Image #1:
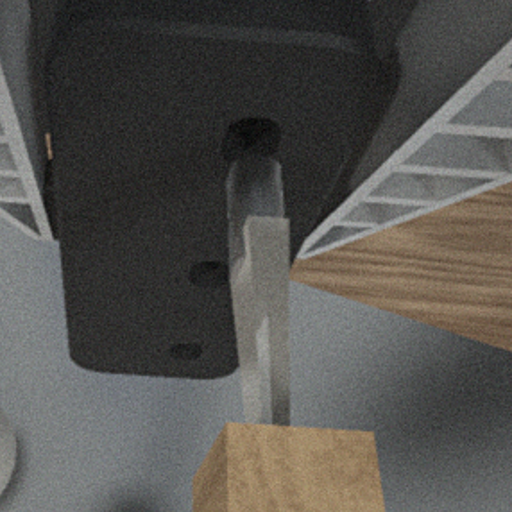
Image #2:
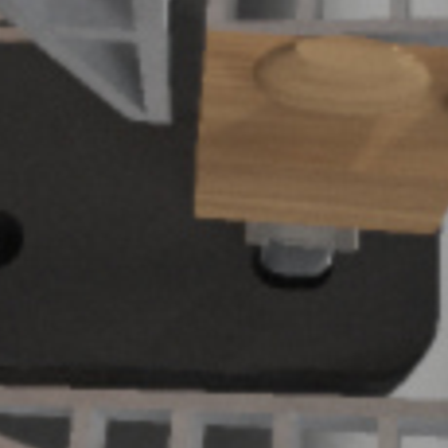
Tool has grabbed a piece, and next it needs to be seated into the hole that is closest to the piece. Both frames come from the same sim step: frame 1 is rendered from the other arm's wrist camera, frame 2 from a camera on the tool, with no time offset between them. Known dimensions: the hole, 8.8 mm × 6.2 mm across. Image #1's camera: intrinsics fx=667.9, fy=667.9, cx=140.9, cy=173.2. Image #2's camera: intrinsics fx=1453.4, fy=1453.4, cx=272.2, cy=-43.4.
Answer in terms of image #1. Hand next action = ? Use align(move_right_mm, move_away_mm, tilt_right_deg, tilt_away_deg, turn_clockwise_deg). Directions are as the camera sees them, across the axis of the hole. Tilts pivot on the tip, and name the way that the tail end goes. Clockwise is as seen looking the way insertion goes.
align(0.0, 0.0, 0, 0, 0)
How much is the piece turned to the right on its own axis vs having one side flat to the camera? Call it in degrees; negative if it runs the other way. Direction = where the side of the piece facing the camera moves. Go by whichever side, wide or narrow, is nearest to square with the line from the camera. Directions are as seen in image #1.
12.9
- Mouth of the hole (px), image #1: (250, 142)
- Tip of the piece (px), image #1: (252, 173)
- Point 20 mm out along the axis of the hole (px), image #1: (260, 311)
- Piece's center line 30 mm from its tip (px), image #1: (270, 475)
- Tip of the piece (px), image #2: (295, 250)
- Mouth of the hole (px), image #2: (292, 260)
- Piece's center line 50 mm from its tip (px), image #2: (341, 75)
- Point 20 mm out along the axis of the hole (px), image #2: (306, 207)
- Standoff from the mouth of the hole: 4.3 mm
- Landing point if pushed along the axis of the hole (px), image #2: (292, 260)
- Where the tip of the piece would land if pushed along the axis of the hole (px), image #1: (250, 142)
